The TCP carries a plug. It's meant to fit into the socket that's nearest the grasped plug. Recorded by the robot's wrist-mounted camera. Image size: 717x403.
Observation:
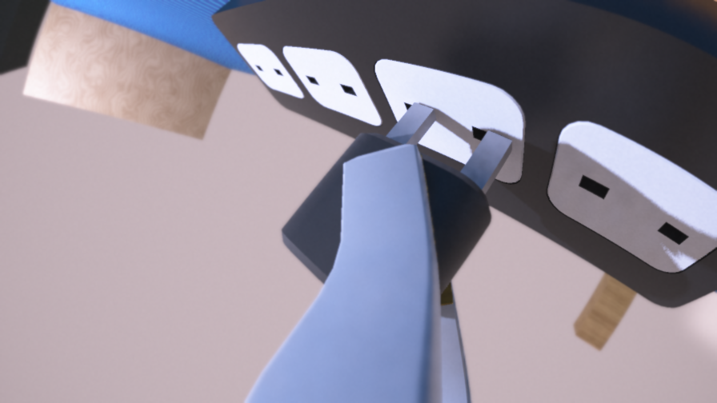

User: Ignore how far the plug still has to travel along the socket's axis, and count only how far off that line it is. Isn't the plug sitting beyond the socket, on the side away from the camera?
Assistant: No
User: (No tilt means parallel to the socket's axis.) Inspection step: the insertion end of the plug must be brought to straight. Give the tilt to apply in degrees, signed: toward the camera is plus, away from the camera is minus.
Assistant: -2°
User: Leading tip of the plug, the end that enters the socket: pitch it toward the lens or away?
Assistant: Away
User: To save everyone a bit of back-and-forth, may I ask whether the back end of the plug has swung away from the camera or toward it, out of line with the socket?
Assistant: Away
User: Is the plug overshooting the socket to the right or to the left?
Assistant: right
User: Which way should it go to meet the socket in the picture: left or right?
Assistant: Left
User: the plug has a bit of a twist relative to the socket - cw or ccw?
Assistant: cw
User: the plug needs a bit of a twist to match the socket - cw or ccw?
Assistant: ccw
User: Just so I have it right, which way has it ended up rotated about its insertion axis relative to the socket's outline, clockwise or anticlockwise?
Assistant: Clockwise
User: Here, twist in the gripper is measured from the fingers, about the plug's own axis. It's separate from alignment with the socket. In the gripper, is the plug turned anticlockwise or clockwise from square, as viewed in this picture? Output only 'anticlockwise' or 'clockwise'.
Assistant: clockwise
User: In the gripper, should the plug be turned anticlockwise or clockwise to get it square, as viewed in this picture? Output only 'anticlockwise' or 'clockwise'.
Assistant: anticlockwise
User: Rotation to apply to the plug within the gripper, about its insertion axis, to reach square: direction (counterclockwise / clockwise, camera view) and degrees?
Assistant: counterclockwise, 3°
